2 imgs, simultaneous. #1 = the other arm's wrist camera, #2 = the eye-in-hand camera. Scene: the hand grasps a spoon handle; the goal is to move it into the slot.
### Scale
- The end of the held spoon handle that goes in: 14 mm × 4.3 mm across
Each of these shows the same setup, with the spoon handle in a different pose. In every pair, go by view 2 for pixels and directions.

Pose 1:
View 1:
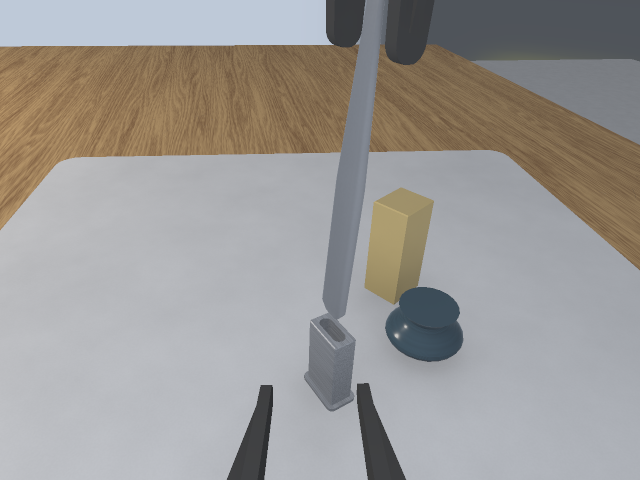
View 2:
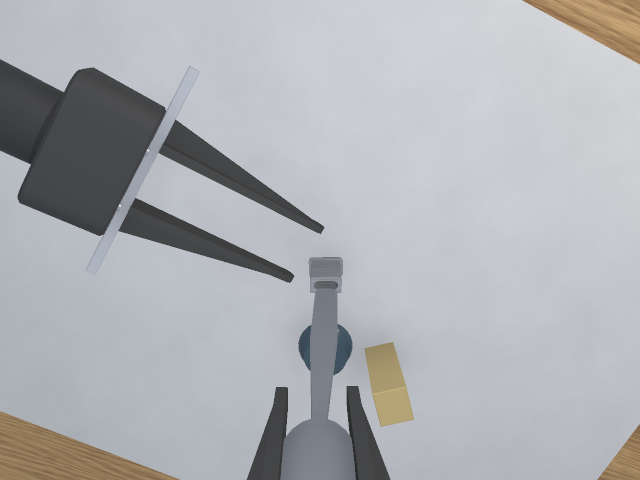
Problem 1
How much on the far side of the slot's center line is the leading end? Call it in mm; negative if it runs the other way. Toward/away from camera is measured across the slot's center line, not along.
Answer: -0.2

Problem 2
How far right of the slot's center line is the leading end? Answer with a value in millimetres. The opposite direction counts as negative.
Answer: 0.3

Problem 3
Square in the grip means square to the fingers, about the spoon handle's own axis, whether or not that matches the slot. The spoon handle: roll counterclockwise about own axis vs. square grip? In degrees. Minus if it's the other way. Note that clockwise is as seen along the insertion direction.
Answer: 0

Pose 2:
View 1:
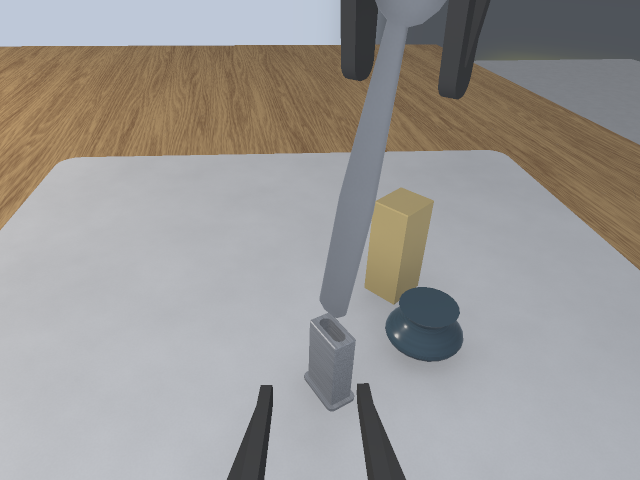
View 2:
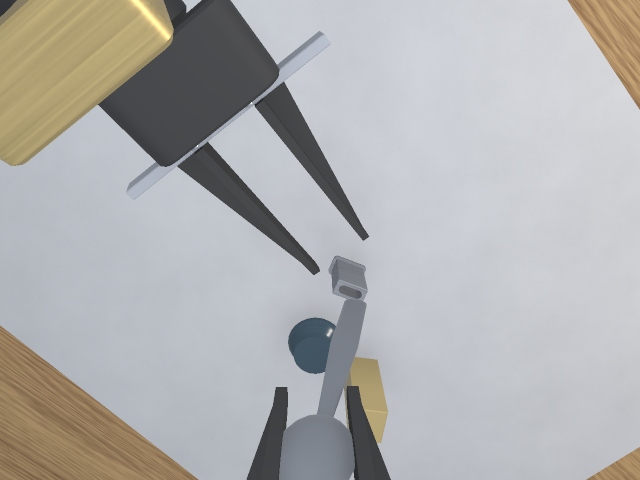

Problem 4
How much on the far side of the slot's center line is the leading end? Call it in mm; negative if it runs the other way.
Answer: 4.1

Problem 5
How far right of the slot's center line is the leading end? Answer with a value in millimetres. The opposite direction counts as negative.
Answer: 2.7

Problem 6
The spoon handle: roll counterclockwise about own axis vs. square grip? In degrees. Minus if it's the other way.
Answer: -5

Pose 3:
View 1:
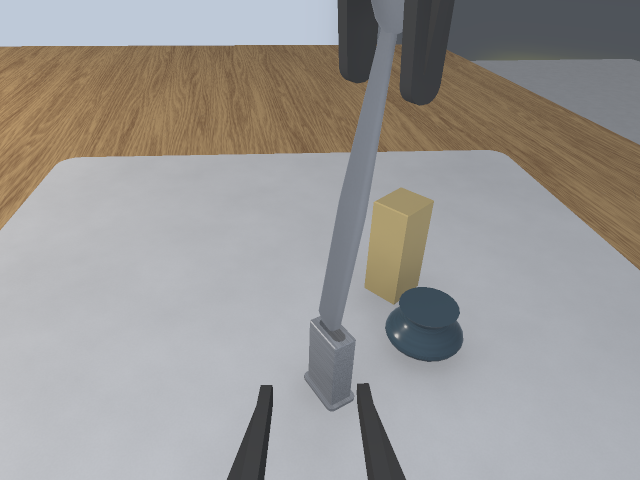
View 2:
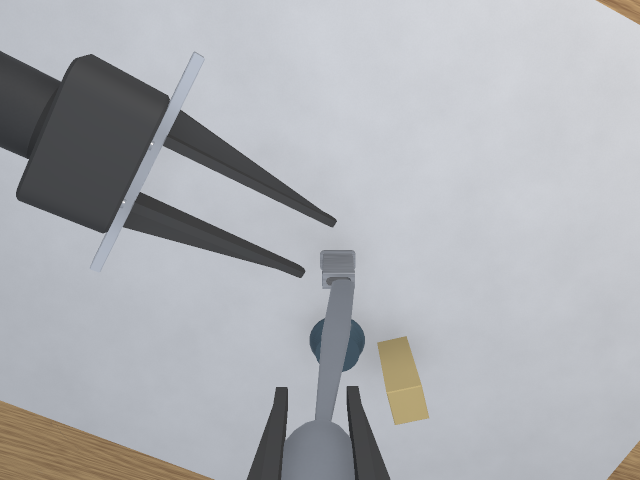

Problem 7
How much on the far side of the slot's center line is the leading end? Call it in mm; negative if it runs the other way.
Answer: -0.1

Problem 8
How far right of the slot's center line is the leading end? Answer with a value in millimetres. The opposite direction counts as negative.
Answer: 3.1

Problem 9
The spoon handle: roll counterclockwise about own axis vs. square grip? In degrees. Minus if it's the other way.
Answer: 0

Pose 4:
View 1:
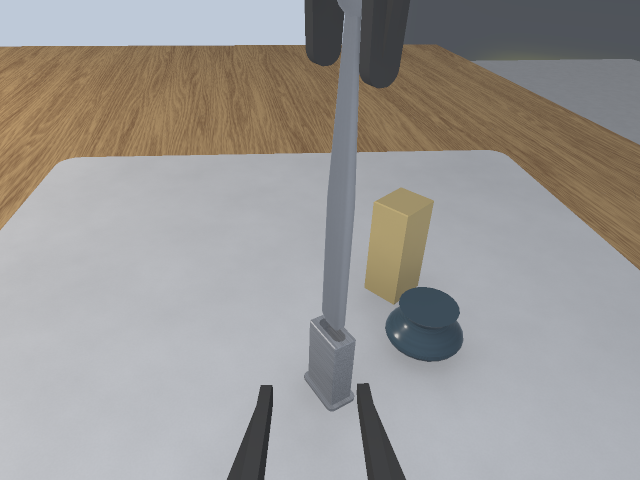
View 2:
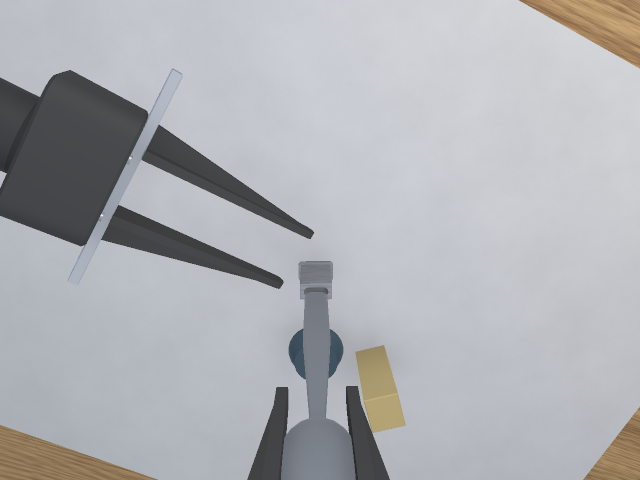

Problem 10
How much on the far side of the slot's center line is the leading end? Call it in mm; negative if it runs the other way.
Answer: 0.0

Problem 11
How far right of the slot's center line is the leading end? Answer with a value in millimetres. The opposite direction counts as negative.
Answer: 0.0

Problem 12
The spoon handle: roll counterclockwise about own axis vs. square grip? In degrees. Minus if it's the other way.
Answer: 0

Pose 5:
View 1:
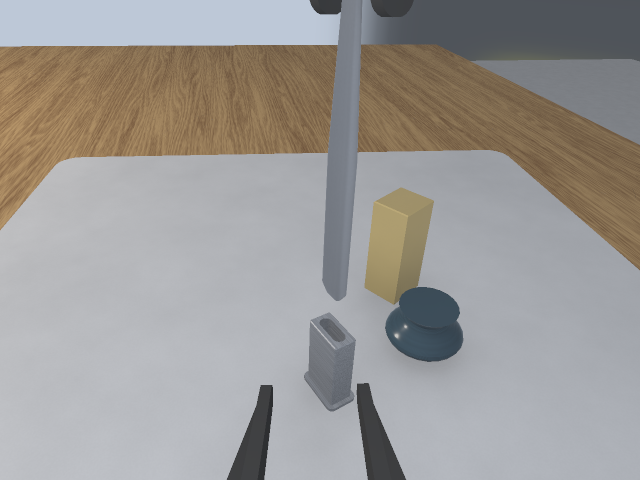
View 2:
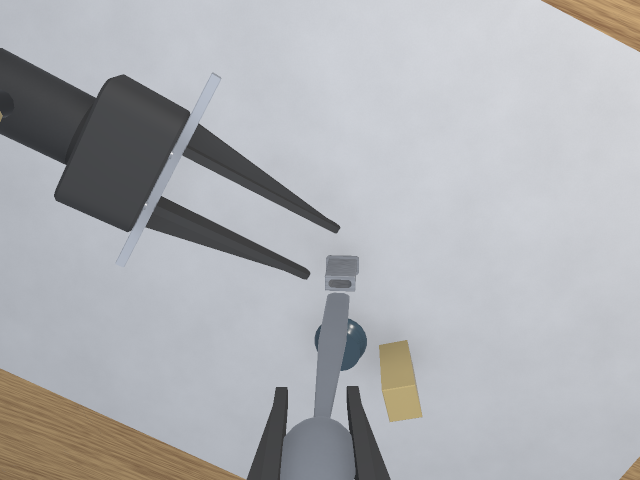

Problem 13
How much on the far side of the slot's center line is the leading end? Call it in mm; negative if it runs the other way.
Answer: -0.5

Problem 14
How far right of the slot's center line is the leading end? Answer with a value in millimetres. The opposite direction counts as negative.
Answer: 0.1

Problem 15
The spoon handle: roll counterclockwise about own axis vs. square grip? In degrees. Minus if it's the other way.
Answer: 0
